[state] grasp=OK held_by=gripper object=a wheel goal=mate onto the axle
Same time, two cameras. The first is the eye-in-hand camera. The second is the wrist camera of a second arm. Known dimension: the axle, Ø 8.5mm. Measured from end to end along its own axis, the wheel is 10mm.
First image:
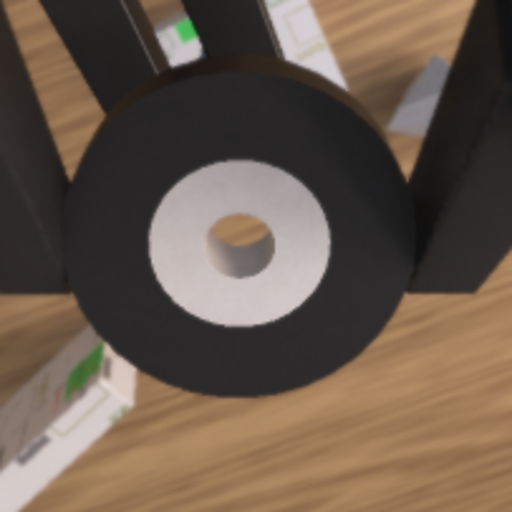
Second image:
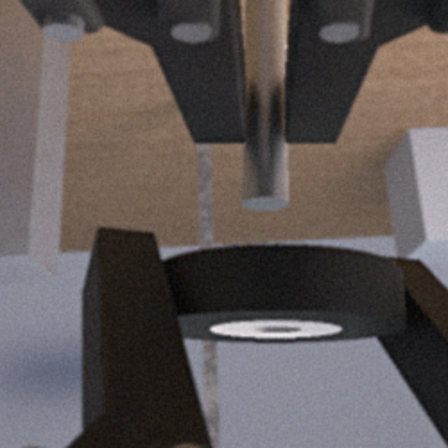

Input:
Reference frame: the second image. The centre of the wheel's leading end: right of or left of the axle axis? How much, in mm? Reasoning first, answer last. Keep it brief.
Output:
Leading end at [275, 271], axle at [265, 204]
Gap along the axis ≈ 12.2 mm
Pushed straight on, it lands at [275, 204]
Its miss has a component of 10.1 px right
Scale that way ≈ 5.45 px/mm
Offset = 10.1 / 5.45 = 1.9 mm
So: Right, 1.9 mm
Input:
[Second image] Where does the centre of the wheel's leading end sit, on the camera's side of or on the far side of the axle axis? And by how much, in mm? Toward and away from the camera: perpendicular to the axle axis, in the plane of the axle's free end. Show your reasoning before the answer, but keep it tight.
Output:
The second image: leading end at [275, 271], axle at [265, 204]
The first image: leading end at [239, 215], axle at [227, 186]
Let g be the gap along the axis, d the offset away from the second image's camera, and s the offset to the right in the second image
s ≈ 1.8 mm
In the second image it looks 11.8 mm out along the axis: 0.96 g + 0.29 d = 11.8
In the first image it looks 3.9 mm out along the axis: 0.35 g + 0.84 d - 0.41 s = 3.9
Solving: g = 12.2 mm, d = 0.5 mm
So: Far side, 0.5 mm
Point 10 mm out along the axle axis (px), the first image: [226, 212]
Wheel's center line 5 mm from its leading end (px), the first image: [239, 230]
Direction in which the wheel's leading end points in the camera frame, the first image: [-0.03, -0.38, 0.93]
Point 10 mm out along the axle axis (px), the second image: [265, 258]
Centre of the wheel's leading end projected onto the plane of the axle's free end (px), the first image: [239, 183]
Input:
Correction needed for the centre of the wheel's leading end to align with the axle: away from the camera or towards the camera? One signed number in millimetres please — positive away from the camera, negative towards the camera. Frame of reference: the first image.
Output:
+0.4
